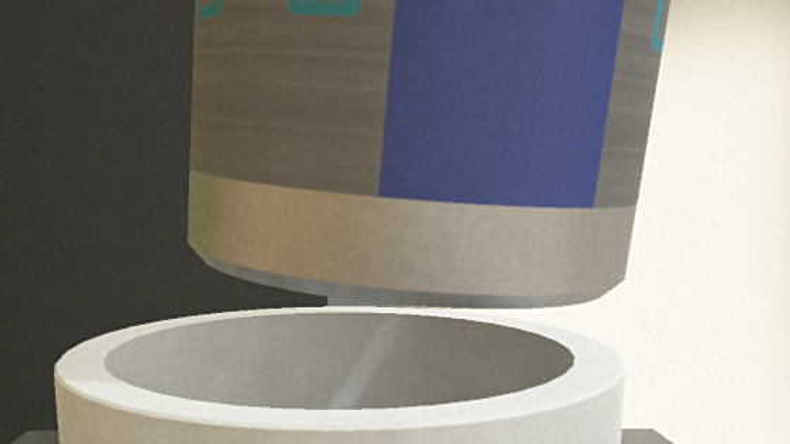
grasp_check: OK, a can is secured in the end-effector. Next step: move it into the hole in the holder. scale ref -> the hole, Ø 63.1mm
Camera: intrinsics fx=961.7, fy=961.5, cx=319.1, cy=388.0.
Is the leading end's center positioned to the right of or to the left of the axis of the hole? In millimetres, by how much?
9 mm right
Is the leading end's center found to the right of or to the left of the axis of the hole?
Right
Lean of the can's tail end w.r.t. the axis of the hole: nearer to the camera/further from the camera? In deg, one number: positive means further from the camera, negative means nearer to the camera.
-2.0
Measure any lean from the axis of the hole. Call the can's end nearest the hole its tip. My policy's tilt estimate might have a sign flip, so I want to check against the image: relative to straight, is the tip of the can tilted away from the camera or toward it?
The tip is tilted away from the camera.
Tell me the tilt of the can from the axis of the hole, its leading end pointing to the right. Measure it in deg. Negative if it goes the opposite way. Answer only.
-4.8
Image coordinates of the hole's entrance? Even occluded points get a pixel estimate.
[338, 349]
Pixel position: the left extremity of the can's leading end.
[205, 252]
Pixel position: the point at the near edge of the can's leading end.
[409, 305]
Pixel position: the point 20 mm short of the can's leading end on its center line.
[416, 112]
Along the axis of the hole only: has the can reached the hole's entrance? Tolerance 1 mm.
No
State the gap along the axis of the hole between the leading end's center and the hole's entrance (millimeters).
11
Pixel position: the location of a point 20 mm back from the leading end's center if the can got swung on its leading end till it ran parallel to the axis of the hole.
[403, 112]
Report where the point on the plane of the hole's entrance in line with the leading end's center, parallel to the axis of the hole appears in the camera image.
[401, 350]
